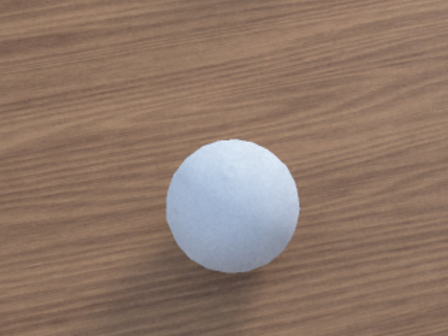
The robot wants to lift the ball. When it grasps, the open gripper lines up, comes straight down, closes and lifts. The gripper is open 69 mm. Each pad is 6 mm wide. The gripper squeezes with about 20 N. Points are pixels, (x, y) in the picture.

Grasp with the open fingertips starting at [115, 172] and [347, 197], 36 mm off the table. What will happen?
It slips out of the fingers as they lift.
